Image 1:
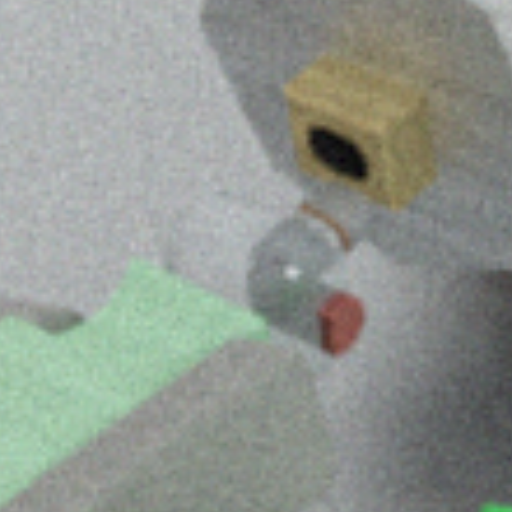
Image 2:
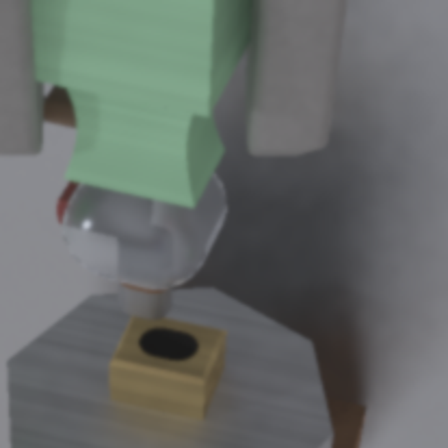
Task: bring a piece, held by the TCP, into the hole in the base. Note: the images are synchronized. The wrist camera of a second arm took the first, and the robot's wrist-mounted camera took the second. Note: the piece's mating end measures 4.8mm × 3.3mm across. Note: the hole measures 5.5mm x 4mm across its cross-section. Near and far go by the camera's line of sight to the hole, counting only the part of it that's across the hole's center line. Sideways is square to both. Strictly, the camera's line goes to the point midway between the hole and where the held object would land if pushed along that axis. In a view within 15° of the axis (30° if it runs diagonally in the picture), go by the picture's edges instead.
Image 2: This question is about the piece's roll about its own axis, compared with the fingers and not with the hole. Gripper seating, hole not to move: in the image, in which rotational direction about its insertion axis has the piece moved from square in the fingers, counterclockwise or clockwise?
Clockwise
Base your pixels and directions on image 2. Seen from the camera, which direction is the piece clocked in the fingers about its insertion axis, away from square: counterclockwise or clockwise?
clockwise
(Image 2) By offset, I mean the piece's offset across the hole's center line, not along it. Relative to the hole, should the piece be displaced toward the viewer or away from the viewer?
Toward the viewer
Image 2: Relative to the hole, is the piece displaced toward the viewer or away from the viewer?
Away from the viewer
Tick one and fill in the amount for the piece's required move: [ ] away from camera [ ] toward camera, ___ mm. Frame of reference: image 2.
Toward camera, 2.3 mm
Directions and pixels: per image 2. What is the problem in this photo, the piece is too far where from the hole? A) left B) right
A
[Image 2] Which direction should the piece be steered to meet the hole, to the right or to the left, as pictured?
It should be steered to the right.
